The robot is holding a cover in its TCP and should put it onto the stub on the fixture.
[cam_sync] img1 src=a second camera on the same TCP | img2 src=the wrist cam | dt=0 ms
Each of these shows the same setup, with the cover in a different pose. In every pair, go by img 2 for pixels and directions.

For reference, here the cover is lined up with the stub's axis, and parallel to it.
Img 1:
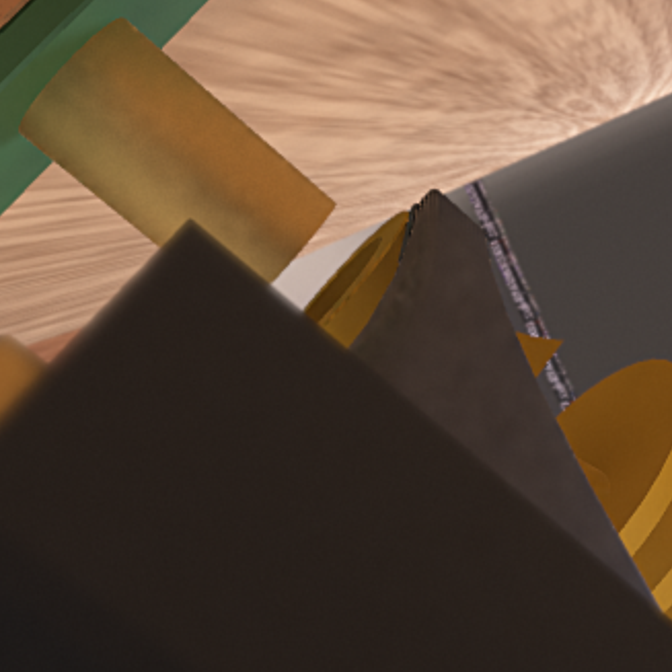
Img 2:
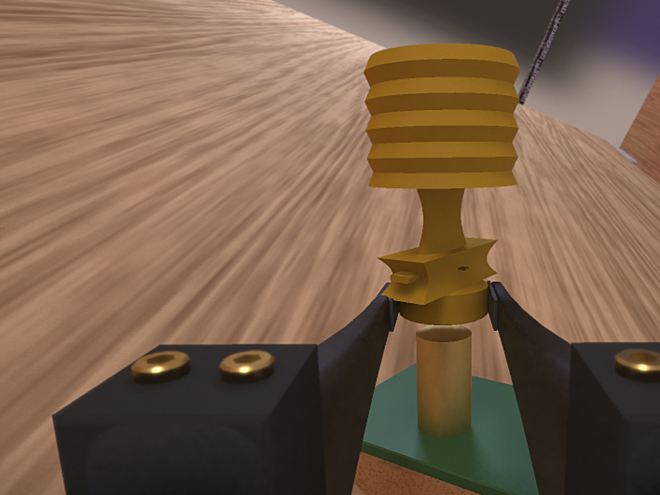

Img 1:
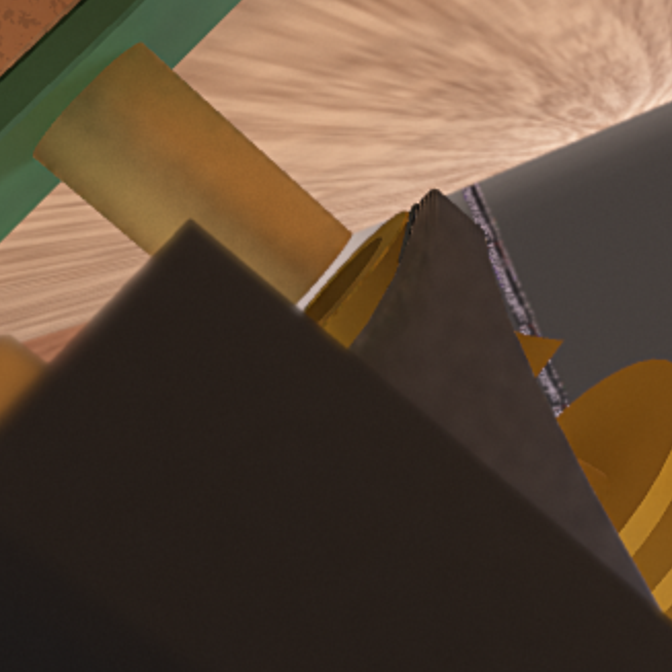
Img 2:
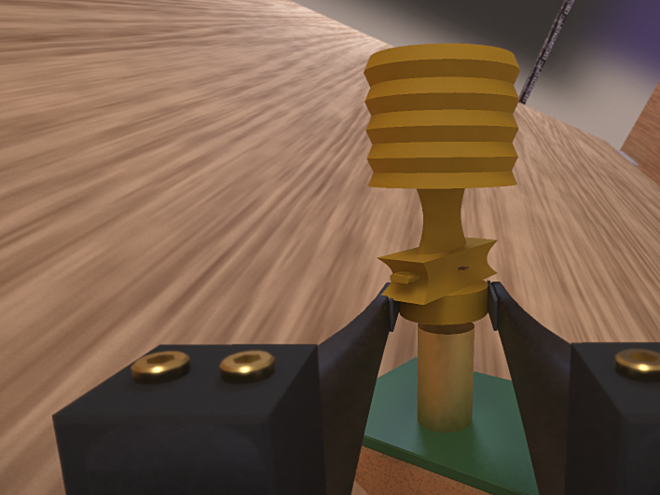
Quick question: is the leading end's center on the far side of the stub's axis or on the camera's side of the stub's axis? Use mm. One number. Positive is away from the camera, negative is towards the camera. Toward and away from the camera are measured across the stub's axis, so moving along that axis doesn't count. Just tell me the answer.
3
